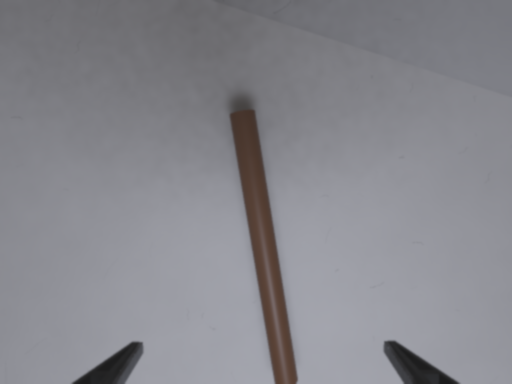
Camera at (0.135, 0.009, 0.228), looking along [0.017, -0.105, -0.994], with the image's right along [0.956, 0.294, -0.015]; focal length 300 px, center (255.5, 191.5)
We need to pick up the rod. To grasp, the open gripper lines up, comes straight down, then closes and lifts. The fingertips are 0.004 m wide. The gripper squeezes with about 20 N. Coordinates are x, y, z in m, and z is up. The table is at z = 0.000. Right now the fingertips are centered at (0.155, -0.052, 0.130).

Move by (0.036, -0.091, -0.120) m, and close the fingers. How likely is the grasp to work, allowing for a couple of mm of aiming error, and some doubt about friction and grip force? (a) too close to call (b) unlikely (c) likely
c
